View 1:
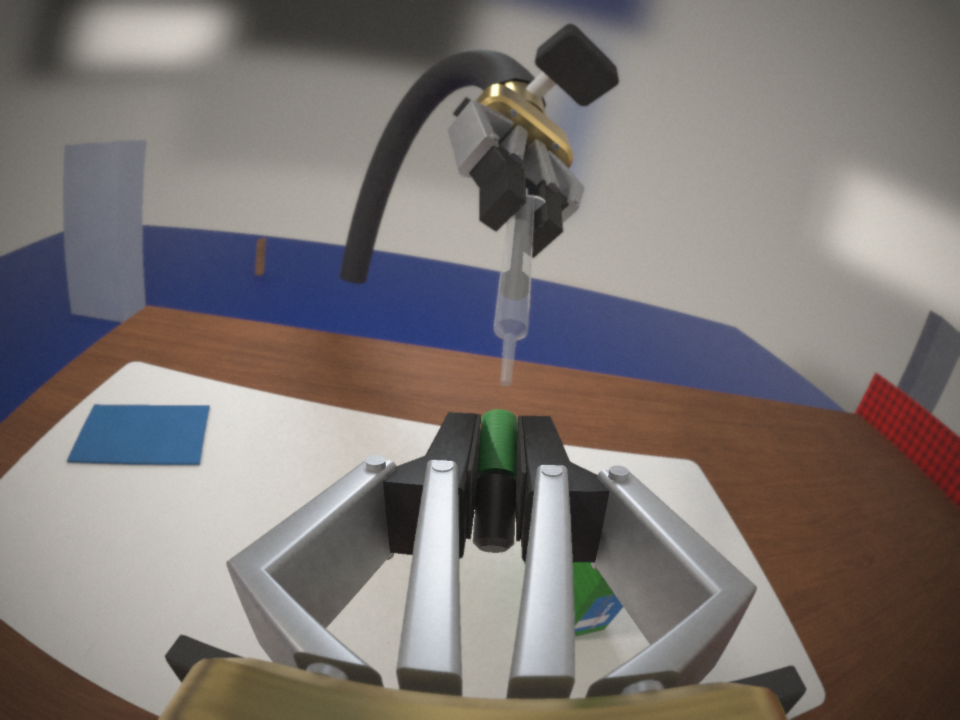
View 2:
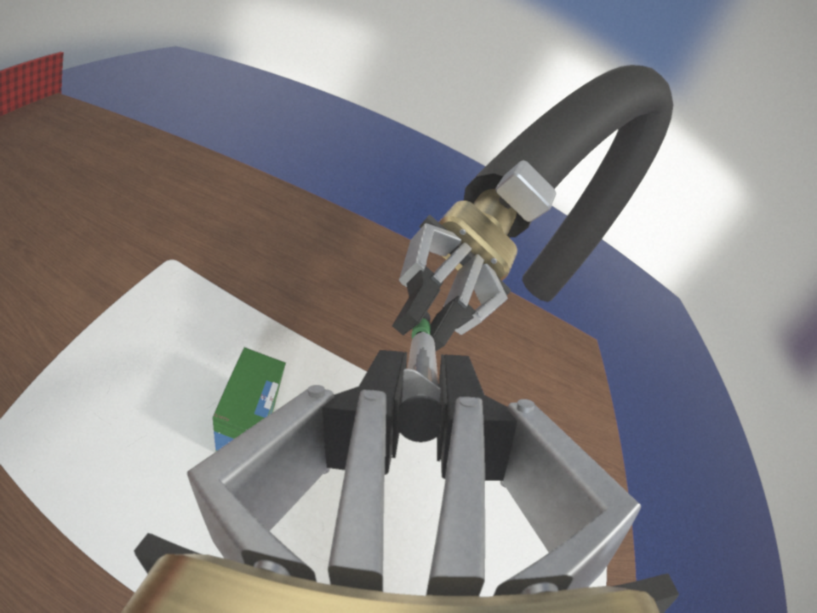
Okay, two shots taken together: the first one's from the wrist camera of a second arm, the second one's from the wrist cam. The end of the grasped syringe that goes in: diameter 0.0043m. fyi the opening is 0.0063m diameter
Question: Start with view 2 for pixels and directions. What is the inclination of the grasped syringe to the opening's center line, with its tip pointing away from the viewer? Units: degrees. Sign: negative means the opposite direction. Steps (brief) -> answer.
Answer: If it were straight, the grasped syringe would be seen about 19° from end-on
It's seen about 13° from end-on
Its tail end leans 19 - 13 = 6° toward the viewer, so its tip points away from the viewer
Final answer: 6
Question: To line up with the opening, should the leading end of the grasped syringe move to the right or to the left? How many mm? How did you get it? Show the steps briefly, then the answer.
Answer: Tip at (423, 334), opening at (420, 336)
Gap along the axis ≈ 10.4 mm
Pushed straight in, it lands at (423, 329)
Its miss has a component of 2.4 px to the right
Scale that way ≈ 1.64 px/mm
Offset = 2.4 / 1.64 = 1.5 mm
Final answer: 1.5 mm left
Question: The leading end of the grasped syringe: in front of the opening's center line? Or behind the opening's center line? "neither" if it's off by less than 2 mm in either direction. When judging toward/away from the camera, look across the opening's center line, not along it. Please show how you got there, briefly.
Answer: View 2: tip at (423, 334), opening at (420, 336)
View 1: tip at (505, 383), opening at (499, 418)
Let g be the gap along the axis, d the offset away from view 2's camera, and s the offset to the right in view 2
s ≈ 1.5 mm
In view 2 it looks -0.9 mm out along the axis: 0.33 g + 0.94 d - 0.01 s = -0.9
In view 1 it looks 11.2 mm out along the axis: 0.85 g - 0.43 d + 0.32 s = 11.2
Solving: g = 10.3 mm, d = -4.6 mm
Final answer: In front
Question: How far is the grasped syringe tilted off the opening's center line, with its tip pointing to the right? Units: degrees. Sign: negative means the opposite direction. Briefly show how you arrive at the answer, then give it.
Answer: Tip at (423, 334)
50 mm back along its center line: (422, 359)
If it were straight, that would be at (419, 370)
The difference has a component of 1.5 px to the right
At about 2.23 px/mm, that's 1.5 / 2.23 = 0.7 mm
Its tail end leans asin(0.7 / 50) = 1° that way, so its tip points to the left
Final answer: -1
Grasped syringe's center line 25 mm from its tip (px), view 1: (511, 323)
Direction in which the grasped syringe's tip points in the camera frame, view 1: [-0.12, 0.82, -0.56]
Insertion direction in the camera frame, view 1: [-0.06, 0.76, -0.64]
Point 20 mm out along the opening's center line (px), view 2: (419, 347)
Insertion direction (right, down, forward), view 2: [0.07, -0.25, 0.97]
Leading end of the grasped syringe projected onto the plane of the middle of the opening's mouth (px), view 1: (504, 410)
